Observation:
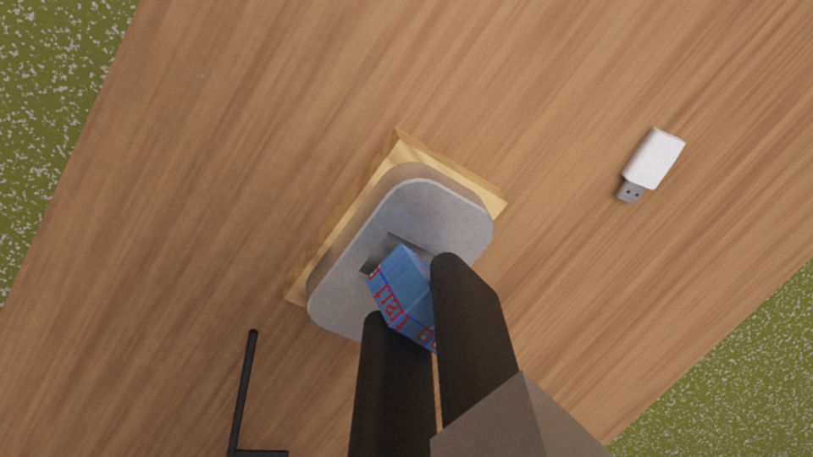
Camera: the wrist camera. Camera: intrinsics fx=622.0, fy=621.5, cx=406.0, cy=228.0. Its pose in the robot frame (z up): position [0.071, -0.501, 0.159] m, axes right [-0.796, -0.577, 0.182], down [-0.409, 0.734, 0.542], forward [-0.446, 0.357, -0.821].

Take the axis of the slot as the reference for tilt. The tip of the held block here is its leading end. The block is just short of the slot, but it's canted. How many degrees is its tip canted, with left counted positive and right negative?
+10°
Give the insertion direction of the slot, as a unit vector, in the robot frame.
[0.00, 0.00, -1.00]
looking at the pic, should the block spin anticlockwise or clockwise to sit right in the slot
anticlockwise
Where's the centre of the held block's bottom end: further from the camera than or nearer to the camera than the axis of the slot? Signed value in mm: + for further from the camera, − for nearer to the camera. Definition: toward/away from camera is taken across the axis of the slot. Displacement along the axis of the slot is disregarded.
0.0
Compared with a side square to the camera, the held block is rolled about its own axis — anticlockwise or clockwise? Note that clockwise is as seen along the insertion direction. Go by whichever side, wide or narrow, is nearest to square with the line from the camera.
anticlockwise
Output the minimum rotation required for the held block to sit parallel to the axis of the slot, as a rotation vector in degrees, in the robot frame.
[-7, 8, 0]
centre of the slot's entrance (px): (405, 266)
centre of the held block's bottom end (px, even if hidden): (407, 277)
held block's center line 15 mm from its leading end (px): (427, 310)
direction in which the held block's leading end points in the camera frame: [-0.35, -0.50, 0.79]
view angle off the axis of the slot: 38°
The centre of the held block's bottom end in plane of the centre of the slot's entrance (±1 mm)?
no
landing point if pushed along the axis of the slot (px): (404, 267)
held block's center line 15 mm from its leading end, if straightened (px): (418, 313)
